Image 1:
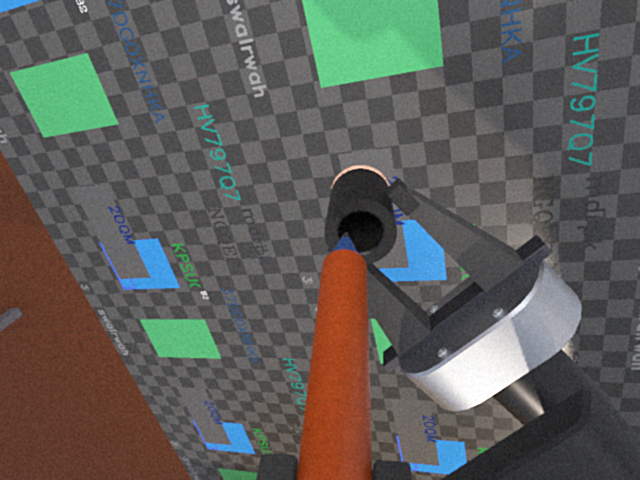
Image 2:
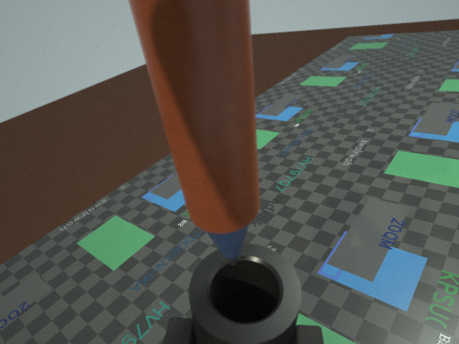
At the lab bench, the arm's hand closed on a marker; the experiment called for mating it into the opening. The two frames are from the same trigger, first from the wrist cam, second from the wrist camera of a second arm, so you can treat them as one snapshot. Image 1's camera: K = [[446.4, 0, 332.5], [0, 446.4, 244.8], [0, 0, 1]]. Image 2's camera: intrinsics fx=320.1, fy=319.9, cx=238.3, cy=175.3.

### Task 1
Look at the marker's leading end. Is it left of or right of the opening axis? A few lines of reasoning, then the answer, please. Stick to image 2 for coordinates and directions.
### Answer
Leading end at (233, 263), opening at (245, 287)
Gap along the axis ≈ 3.8 mm
Pushed straight in, it lands at (233, 270)
Its miss has a component of 11.2 px left
Scale that way ≈ 3.36 px/mm
Offset = 11.2 / 3.36 = 3.3 mm
Answer: Left
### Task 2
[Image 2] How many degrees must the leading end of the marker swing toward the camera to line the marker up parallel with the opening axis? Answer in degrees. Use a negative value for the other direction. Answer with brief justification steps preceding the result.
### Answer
If it were straight, the marker would be seen about 37° from end-on
It's seen about 33° from end-on
Its back end leans 37 - 33 = 4° toward the camera, so its leading end points away from the camera
Answer: 4
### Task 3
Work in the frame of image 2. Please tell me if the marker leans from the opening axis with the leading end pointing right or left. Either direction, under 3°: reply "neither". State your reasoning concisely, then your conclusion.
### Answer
Leading end at (233, 263)
50 mm back along its center line: (209, 119)
If it were straight, that would be at (229, 109)
The difference has a component of 19.1 px left
At about 5.09 px/mm, that's 19.1 / 5.09 = 3.8 mm
Its back end leans asin(3.8 / 50) = 4° that way, so its leading end points right
Answer: Right
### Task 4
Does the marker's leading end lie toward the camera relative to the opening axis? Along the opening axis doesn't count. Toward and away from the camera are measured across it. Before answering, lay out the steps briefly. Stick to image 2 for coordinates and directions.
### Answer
Image 2: leading end at (233, 263), opening at (245, 287)
Image 1: leading end at (345, 234), opening at (360, 233)
Let g be the gap along the axis, d the offset away from image 2's camera, and s the offset to the right in image 2
s ≈ -3.3 mm
In image 2 it looks 6.7 mm out along the axis: 0.54 g + 0.84 d + 0.03 s = 6.7
In image 1 it looks 0.5 mm out along the axis: 0.42 g - 0.6 d - 0.68 s = 0.5
Solving: g = 3.9 mm, d = 5.6 mm
Answer: No
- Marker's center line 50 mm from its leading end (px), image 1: (342, 309)
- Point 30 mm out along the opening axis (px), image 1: (360, 265)
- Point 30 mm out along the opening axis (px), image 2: (245, 213)
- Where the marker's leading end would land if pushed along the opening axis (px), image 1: (346, 230)
